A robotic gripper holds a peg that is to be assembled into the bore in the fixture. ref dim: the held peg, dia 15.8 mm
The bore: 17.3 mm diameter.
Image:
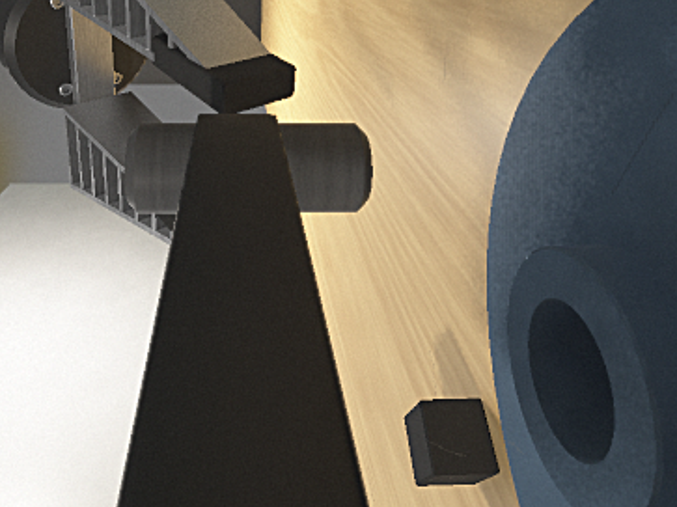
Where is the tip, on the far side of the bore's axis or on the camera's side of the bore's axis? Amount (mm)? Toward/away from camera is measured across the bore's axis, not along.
far side, 29.9 mm

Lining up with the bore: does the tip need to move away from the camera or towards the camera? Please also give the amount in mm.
towards, 29.9 mm

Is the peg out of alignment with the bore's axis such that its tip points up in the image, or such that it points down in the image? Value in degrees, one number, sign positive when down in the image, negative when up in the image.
0

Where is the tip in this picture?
[364, 167]

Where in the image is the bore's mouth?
[565, 376]

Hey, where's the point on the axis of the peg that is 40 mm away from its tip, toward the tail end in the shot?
[139, 167]

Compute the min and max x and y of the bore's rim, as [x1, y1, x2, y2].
[528, 298, 614, 464]

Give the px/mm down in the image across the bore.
9.5

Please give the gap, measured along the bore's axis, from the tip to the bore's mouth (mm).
15.5 mm

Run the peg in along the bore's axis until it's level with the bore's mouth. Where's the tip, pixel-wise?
[448, 167]
